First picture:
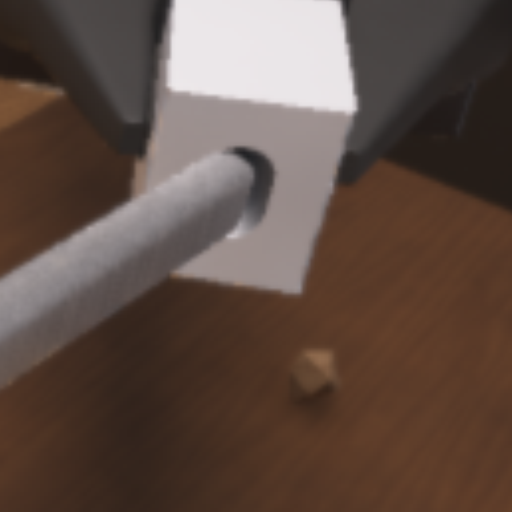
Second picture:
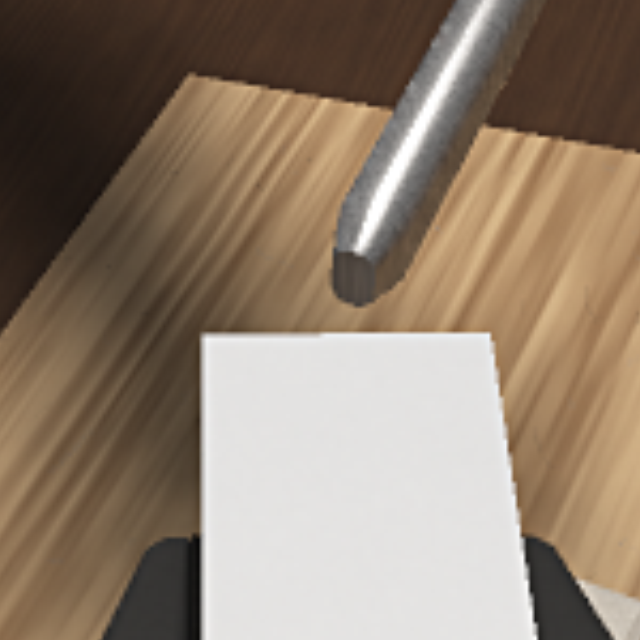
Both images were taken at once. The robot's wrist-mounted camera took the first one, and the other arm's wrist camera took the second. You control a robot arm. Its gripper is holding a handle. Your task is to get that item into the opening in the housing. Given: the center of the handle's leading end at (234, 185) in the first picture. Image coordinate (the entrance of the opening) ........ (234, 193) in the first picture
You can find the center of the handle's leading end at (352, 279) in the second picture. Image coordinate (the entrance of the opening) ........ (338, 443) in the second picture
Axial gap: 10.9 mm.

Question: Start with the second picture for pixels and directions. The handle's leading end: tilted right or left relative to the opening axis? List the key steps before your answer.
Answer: Leading end at (352, 279)
30 mm back along its center line: (483, 35)
If it were straight, that would be at (333, 33)
The difference has a component of 149.1 px right
At about 12.16 px/mm, that's 149.1 / 12.16 = 12.3 mm
Its back end leans asin(12.3 / 30) = 24° that way, so its leading end points left
Answer: Left

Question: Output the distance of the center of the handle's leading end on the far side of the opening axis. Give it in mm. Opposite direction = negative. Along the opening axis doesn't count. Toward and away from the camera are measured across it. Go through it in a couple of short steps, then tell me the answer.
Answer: The second picture: leading end at (352, 279), opening at (338, 443)
The first picture: leading end at (234, 185), opening at (234, 193)
Let g be the gap along the axis, d the offset away from the second picture's camera, and s the offset to the right in the second picture
s ≈ 1.9 mm
In the second picture it looks 11.8 mm out along the axis: 0.75 g - 0.66 d + 0.01 s = 11.8
In the first picture it looks -0.8 mm out along the axis: 0.41 g + 0.86 d - 0.29 s = -0.8
Solving: g = 10.9 mm, d = -5.5 mm
Answer: -5.5
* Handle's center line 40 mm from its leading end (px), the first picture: (47, 303)
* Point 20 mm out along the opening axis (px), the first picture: (234, 274)
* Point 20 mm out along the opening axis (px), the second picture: (326, 252)
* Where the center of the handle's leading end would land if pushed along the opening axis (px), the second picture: (361, 388)
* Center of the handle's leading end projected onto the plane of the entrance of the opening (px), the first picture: (234, 144)

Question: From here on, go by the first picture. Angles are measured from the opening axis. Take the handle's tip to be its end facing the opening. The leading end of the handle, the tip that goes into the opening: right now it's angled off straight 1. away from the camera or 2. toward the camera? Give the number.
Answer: 1
